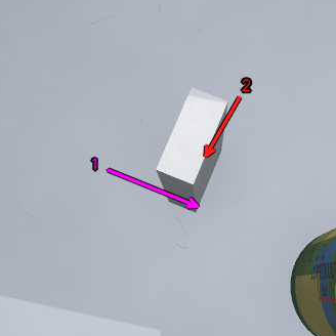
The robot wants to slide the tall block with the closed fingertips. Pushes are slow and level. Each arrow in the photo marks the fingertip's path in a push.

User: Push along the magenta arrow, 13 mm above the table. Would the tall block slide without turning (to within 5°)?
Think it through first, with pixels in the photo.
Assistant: The push goes from [108, 170] to [196, 206].
In the photo, it goes mostly right.
The center of mass is at [194, 158]. Projected to the push's height, it's at [194, 171].
The push's line passes below the center of mass.
Pushing right, below the center of mass, turns it counterclockwise.
Answer: No.
